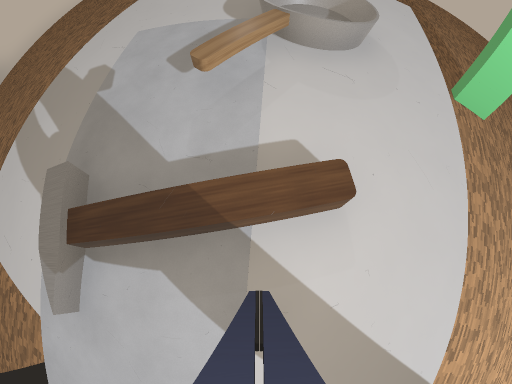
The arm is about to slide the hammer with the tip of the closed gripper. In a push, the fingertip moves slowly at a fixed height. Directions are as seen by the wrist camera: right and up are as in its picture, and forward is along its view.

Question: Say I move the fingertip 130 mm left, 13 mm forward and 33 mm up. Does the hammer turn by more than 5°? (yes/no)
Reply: yes
